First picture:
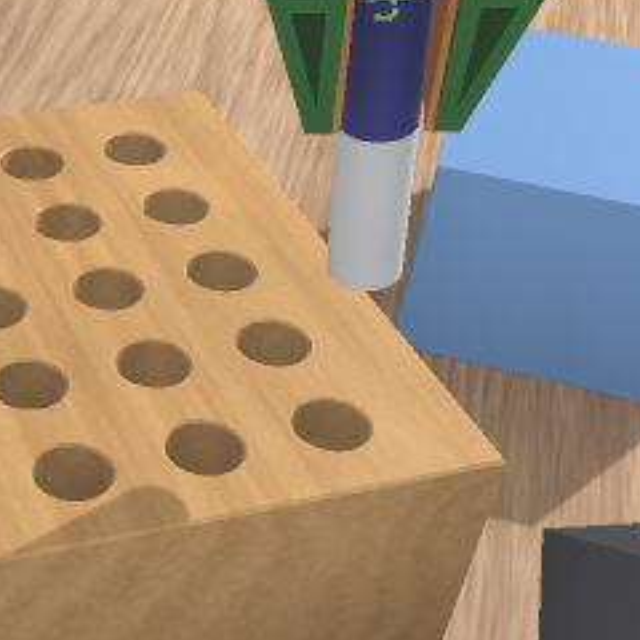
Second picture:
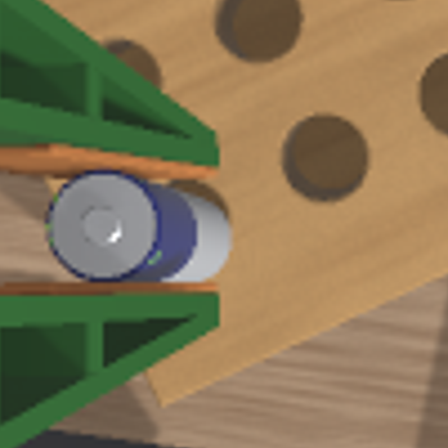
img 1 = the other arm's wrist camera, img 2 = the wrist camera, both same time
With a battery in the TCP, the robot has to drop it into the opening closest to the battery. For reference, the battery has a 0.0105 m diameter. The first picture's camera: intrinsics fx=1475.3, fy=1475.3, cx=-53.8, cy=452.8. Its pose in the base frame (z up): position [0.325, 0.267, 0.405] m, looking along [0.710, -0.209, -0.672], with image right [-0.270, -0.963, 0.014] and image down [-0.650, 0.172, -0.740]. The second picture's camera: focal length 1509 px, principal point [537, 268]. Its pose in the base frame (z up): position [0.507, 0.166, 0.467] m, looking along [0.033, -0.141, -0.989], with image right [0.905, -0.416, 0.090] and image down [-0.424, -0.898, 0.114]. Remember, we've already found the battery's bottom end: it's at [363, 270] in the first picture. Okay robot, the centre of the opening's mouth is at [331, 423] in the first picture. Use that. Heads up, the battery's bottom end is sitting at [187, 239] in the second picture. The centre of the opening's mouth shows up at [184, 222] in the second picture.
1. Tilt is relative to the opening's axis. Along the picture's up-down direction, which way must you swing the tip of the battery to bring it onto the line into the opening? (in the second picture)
Upward
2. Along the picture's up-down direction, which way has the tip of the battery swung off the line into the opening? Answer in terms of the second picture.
Downward
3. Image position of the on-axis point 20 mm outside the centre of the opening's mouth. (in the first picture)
[357, 318]
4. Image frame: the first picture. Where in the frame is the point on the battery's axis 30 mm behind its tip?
[381, 83]
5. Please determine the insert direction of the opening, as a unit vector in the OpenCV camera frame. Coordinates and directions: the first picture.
[-0.01, 0.74, 0.67]
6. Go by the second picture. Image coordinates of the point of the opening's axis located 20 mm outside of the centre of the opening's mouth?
[161, 235]
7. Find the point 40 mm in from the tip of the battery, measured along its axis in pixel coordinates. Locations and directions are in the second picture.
[113, 227]
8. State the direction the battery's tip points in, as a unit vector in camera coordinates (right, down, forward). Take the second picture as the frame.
[-0.06, 0.01, 1.00]
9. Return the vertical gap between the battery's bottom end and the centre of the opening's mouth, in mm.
25.5 mm
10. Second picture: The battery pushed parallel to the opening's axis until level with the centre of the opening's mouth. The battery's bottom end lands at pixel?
[213, 222]
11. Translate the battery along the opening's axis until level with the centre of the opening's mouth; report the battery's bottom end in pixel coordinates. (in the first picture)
[330, 406]
